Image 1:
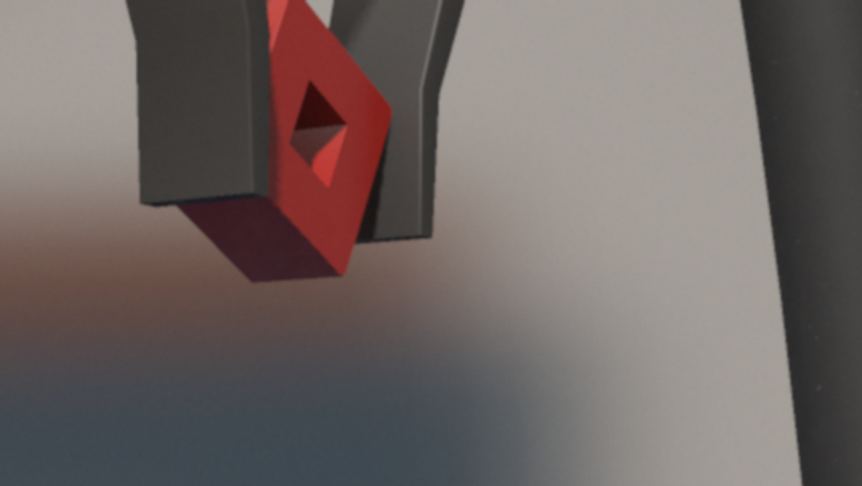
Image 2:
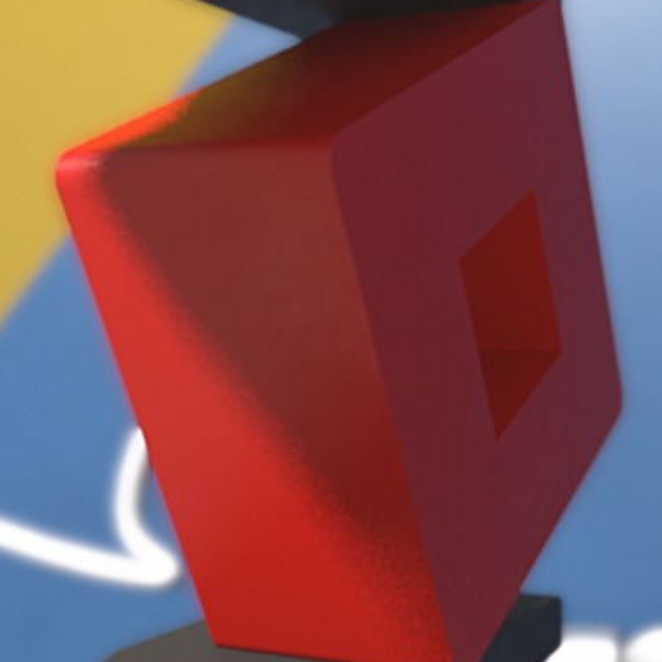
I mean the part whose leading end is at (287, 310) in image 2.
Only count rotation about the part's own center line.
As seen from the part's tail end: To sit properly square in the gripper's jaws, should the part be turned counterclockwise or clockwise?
Clockwise
